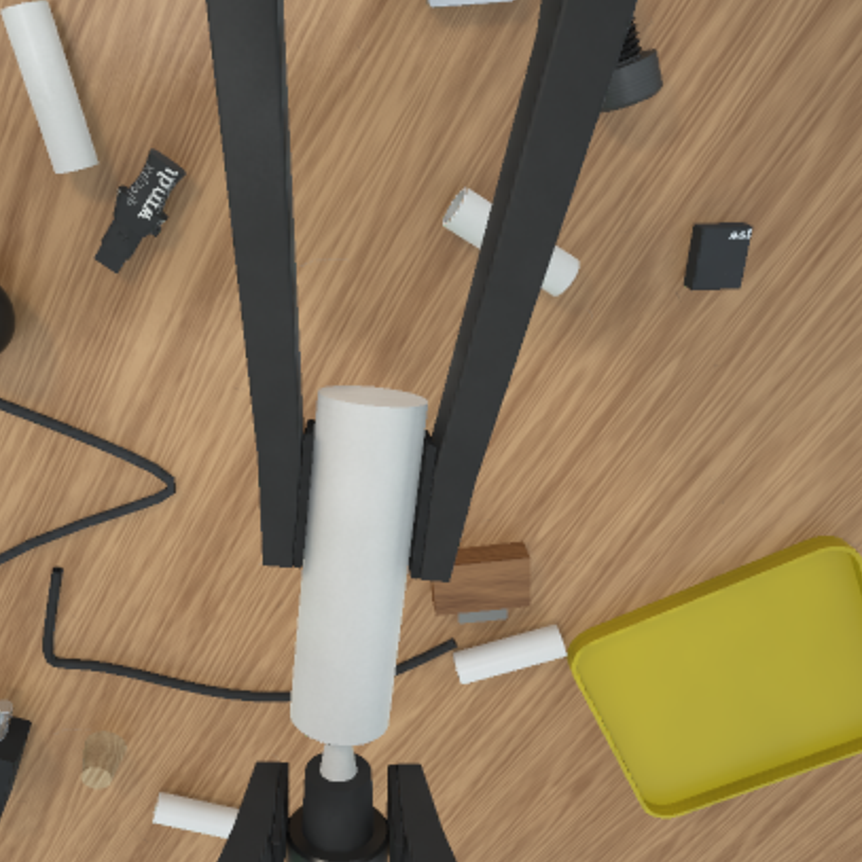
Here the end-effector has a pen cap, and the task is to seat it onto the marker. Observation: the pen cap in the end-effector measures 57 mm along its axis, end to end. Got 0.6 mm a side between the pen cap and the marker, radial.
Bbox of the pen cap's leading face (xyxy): [289, 691, 388, 747]
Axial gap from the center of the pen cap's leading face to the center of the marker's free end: 2.6 mm
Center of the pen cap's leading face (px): (339, 717)
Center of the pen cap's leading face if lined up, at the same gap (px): (338, 717)
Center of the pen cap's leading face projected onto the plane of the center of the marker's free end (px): (339, 730)
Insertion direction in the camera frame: [0.00, 0.97, 0.26]
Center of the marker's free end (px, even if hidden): (338, 730)
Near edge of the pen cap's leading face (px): (338, 746)
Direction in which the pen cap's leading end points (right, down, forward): [-0.09, 0.96, 0.26]
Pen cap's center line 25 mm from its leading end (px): (353, 585)
